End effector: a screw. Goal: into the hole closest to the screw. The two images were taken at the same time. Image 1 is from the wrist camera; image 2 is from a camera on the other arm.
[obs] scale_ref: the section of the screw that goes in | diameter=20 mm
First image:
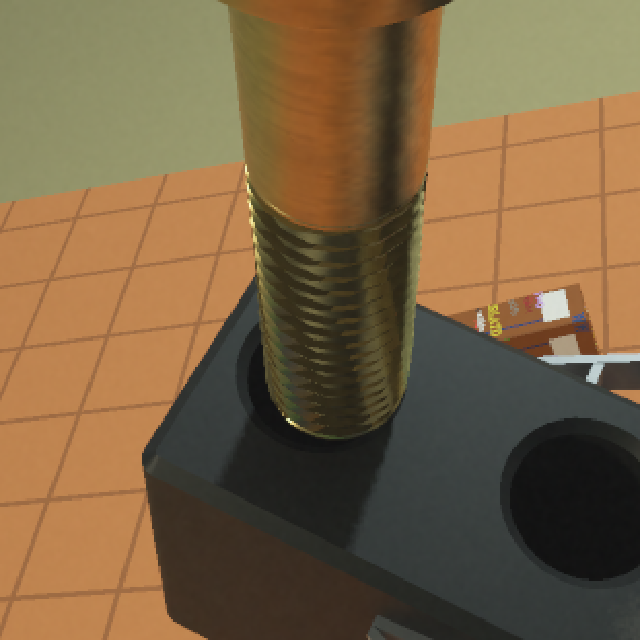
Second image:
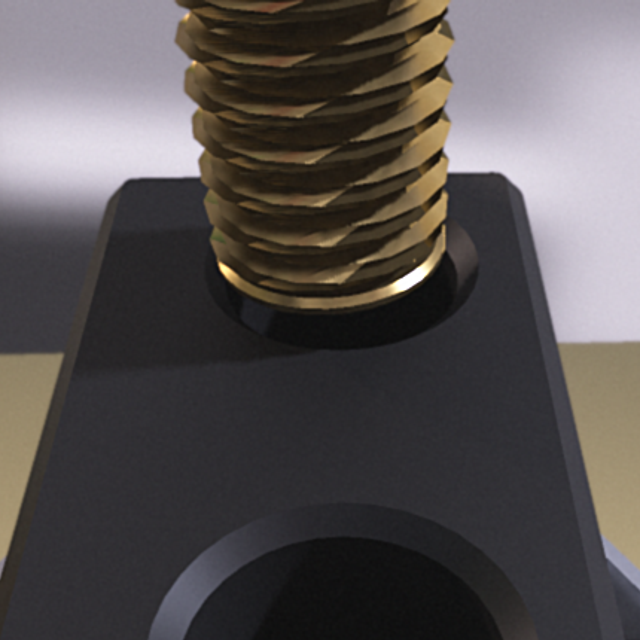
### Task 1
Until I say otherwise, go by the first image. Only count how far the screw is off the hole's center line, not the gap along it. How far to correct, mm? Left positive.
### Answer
2 mm
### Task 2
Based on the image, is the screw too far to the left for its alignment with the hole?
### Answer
No
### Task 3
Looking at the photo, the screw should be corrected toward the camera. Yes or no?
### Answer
No
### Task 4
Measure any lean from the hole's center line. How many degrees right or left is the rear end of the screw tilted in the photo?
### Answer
3° left.
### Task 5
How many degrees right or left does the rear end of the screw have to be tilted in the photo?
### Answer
3° right.
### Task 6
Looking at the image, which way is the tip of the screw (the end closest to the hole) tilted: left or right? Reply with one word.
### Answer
right
